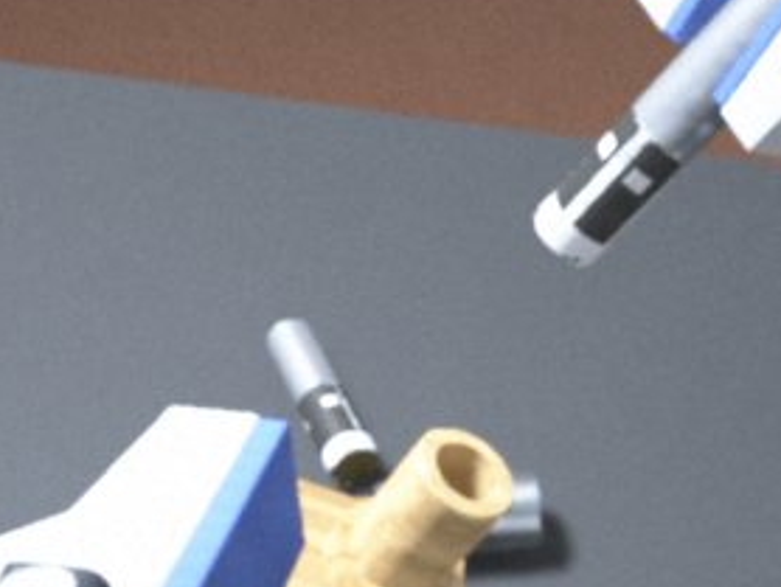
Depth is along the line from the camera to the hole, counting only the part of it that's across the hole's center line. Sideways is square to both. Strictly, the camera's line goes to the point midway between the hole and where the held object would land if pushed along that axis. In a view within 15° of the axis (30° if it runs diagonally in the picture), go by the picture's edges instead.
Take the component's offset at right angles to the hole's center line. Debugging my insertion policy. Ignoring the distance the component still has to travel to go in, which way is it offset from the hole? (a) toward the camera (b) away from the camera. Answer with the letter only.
b
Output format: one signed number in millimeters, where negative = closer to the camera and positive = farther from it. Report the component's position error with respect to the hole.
16.7
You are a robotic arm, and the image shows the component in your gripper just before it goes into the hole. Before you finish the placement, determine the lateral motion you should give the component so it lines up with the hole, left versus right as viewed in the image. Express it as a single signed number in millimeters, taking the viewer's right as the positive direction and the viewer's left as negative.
+10.7 mm
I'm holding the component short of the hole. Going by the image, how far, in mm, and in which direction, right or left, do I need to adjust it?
10.7 mm, right
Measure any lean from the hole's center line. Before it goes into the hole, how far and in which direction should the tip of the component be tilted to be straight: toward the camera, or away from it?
5° away from the camera
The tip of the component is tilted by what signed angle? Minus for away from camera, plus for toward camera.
+5°
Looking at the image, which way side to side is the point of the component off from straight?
Left
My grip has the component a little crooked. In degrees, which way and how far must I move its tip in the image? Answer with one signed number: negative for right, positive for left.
-5°
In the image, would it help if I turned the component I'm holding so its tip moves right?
Yes
